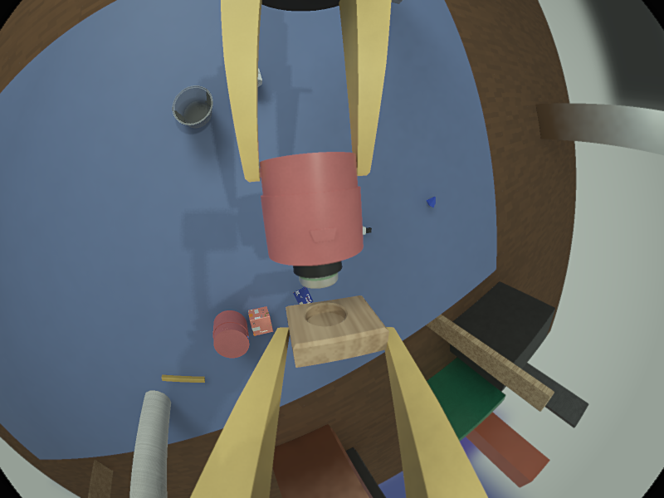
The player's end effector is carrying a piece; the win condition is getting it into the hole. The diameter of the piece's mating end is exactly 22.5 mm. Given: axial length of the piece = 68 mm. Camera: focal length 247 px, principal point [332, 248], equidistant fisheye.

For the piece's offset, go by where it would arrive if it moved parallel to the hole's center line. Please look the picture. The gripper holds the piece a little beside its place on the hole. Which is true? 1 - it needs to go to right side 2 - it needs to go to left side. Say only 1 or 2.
1
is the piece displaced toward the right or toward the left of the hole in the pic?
toward the left
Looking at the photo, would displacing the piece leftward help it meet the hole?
No
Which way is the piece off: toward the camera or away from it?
Toward the camera, 2 mm.
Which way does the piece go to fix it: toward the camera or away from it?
Away from the camera, 2 mm.
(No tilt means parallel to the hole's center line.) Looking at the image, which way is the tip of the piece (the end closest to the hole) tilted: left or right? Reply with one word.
right
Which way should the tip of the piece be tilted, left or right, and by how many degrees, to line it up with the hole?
Left, 2 degrees
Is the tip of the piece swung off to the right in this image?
Yes.
